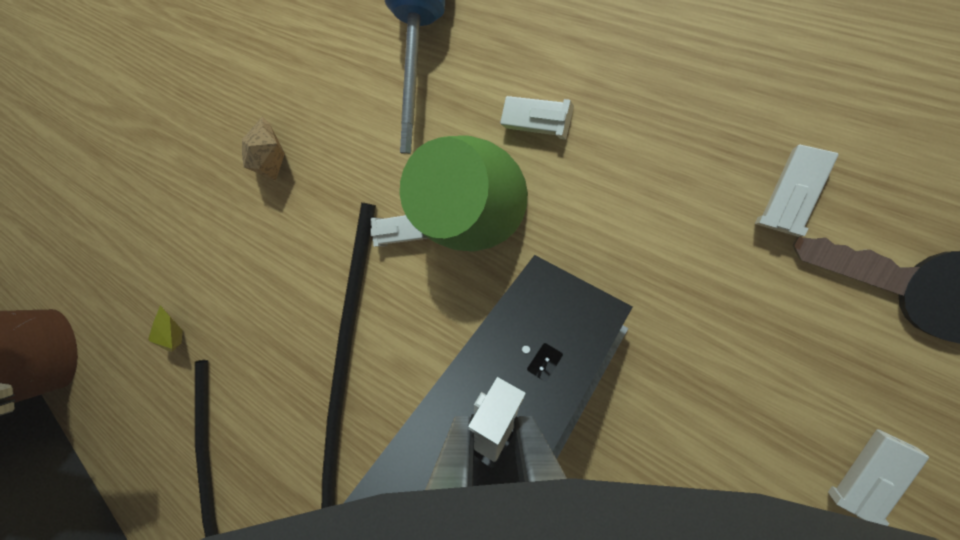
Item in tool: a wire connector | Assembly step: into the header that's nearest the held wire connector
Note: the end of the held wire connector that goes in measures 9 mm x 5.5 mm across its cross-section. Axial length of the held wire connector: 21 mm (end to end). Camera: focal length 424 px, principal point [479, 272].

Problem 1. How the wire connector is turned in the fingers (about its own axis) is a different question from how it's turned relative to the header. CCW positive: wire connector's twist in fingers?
-31°

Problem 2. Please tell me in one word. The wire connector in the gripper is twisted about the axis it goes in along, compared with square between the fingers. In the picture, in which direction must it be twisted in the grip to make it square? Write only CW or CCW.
CCW

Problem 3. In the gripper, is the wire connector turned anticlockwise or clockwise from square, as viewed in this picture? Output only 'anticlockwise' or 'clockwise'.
clockwise

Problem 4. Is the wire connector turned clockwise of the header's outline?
No.
